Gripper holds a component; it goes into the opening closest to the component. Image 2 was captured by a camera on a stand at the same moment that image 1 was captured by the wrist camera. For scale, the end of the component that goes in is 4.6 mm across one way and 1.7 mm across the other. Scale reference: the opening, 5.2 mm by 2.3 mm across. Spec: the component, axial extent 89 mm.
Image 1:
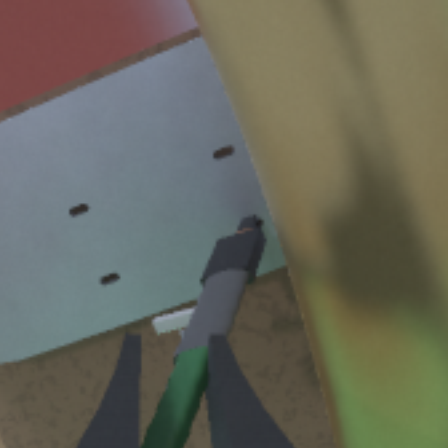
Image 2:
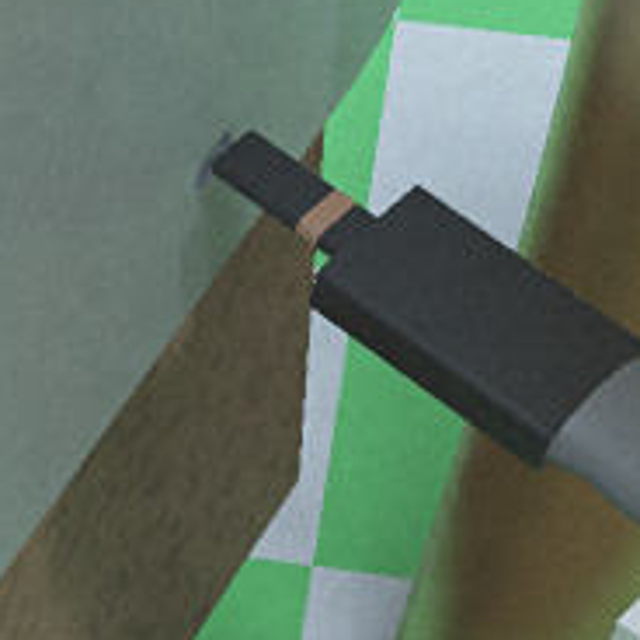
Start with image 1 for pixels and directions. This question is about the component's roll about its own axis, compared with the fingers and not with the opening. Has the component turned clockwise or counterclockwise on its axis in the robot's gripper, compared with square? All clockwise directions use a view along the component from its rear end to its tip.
Counterclockwise

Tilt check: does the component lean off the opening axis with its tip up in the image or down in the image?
Up

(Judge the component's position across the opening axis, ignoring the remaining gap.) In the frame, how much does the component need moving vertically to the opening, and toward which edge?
1.7 mm, toward the bottom edge

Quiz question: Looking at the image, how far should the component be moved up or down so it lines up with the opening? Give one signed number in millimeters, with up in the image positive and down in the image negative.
-1.7 mm
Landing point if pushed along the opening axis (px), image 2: [213, 143]
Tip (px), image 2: [231, 150]
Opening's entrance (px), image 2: [213, 162]
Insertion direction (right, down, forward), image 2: [-0.86, -0.34, 0.39]
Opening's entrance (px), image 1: [253, 225]
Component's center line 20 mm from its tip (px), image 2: [470, 320]
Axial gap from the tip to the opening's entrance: 1.4 mm
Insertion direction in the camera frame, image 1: [0.13, -0.20, 0.97]
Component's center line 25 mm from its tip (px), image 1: [230, 269]

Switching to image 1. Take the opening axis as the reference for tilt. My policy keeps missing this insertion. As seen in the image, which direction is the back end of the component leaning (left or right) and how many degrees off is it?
Left, 9 degrees
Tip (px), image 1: [249, 219]
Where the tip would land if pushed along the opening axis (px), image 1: [249, 218]

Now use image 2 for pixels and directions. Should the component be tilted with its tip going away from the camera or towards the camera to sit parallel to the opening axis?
Towards

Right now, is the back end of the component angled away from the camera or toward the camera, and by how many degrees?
Toward the camera, 4 degrees

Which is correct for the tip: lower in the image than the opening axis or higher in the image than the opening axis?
Higher

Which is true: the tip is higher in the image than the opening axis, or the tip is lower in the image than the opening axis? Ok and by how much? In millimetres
1.2 mm higher
